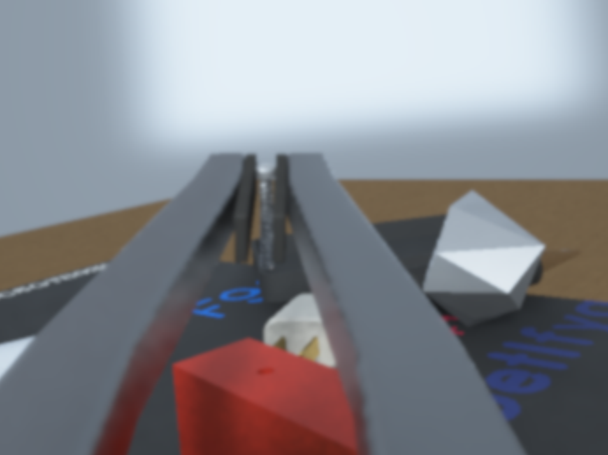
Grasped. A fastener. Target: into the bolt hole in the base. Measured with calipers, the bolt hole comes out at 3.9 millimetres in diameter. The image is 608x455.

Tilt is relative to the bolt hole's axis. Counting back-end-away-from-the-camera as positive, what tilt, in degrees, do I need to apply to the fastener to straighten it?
14 degrees
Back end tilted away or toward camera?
toward
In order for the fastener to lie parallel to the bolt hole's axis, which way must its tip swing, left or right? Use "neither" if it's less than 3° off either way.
right
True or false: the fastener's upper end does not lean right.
false
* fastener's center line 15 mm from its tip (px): (266, 204)
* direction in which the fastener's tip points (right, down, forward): [0.00, 0.98, 0.19]
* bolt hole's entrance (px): (265, 371)
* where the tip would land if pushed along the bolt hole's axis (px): (277, 372)
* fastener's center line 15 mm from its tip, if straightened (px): (260, 200)
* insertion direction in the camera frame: [0.10, 0.99, -0.04]
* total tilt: 15°
